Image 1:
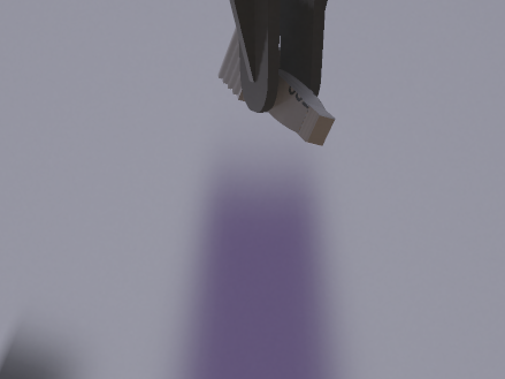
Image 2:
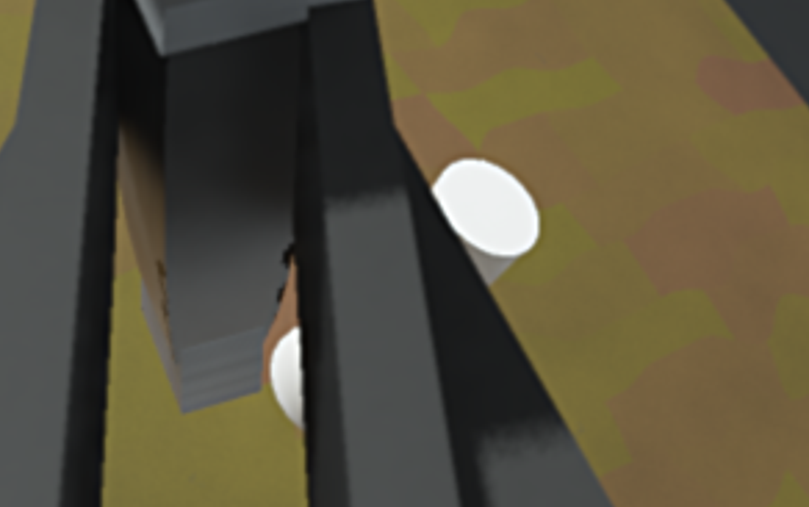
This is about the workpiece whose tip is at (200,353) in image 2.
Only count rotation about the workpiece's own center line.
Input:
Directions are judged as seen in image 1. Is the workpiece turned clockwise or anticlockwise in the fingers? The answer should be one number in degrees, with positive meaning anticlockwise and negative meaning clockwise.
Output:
-19
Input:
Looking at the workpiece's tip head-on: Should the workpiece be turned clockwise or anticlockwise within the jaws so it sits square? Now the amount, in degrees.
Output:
19 degrees anticlockwise
